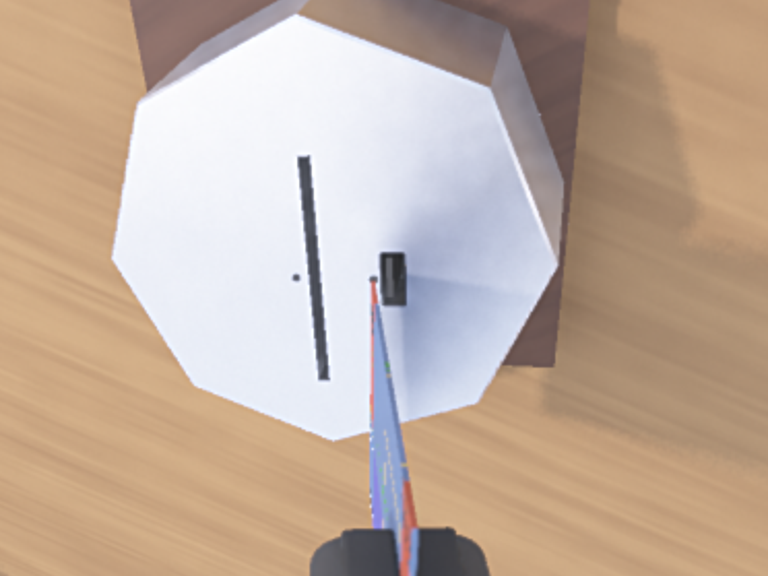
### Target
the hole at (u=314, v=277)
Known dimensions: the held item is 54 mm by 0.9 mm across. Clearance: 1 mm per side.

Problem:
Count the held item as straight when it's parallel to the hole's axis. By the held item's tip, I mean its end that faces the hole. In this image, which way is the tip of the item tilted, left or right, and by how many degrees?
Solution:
Left, 11.1 degrees
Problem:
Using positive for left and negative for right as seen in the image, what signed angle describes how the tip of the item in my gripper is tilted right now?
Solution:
11.1°
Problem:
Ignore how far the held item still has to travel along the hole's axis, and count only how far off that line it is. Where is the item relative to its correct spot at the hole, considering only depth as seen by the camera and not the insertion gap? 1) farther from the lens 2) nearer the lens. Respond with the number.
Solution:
1
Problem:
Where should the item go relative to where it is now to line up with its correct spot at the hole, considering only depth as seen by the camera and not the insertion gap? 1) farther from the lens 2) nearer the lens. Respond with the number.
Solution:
2
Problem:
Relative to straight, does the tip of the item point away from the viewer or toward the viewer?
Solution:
away
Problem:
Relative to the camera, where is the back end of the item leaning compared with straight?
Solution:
Toward the camera
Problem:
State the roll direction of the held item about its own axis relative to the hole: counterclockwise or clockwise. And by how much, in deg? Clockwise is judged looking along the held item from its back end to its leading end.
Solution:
Clockwise, 2.6°
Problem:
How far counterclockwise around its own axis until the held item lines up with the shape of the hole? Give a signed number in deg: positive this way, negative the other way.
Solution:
2.6
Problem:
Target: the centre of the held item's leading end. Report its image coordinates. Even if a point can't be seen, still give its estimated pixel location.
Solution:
[371, 393]
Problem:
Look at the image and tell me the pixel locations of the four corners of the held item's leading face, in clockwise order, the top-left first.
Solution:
[370, 288], [375, 287], [373, 485], [369, 485]
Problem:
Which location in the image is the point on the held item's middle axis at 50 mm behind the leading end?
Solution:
[389, 526]
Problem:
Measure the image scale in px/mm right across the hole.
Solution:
4.4
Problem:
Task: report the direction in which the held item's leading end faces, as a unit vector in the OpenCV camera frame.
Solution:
[0.05, -0.54, 0.84]
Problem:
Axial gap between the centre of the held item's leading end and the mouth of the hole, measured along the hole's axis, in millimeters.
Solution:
10.5 mm
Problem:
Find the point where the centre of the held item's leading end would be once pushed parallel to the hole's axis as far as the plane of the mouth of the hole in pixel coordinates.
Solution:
[380, 368]
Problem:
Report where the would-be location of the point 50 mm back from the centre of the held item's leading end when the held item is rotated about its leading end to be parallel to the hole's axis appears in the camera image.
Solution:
[322, 546]
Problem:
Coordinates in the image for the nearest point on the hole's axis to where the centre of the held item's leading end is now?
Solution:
[303, 301]
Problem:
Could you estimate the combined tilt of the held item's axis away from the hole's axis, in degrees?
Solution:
15.5°
